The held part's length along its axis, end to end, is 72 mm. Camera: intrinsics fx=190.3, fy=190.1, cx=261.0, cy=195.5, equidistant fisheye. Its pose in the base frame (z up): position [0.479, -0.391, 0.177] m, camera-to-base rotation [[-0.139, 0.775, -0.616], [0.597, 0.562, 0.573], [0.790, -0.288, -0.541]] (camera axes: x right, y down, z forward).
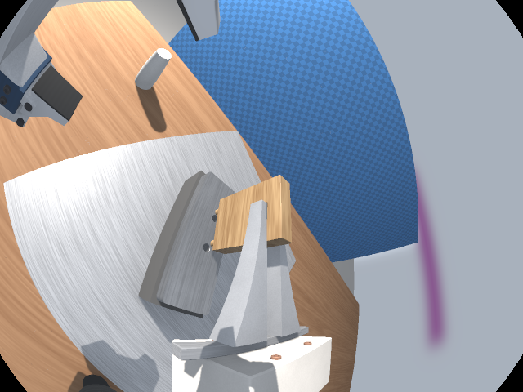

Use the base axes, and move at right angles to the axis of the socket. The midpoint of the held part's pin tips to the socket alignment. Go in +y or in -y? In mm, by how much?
0.2 mm +y
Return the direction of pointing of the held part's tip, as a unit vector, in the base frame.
[0.01, 0.00, -1.00]
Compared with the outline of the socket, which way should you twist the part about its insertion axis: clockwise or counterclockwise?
Twist it clockwise.
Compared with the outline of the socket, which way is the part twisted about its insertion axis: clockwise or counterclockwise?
It's twisted counterclockwise.
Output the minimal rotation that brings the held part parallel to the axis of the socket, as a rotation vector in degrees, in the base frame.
[0, 0, 0]
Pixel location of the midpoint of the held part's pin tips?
[215, 228]
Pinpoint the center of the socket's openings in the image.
[211, 232]
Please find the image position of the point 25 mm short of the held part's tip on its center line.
[235, 222]
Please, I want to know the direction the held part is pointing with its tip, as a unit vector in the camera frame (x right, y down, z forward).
[-0.79, 0.29, 0.54]
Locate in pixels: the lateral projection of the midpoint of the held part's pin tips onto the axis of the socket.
[214, 231]
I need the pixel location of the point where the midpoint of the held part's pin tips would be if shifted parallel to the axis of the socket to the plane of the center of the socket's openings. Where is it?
[212, 228]
